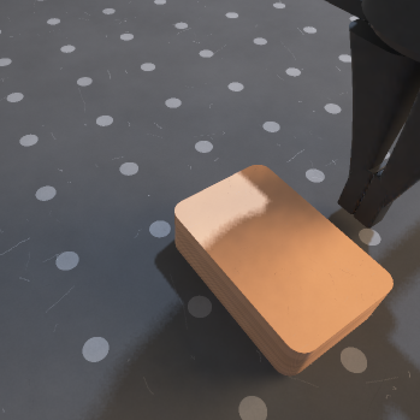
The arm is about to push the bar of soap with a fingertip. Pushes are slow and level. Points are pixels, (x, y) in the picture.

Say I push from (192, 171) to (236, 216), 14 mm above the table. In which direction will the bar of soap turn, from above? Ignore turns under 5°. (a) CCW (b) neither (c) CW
b
